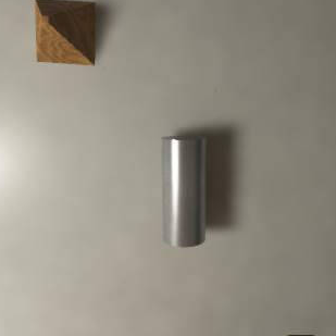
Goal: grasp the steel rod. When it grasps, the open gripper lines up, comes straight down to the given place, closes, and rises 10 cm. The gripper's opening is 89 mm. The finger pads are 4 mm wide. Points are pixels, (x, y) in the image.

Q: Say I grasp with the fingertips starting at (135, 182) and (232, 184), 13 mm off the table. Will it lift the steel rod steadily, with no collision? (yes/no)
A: yes
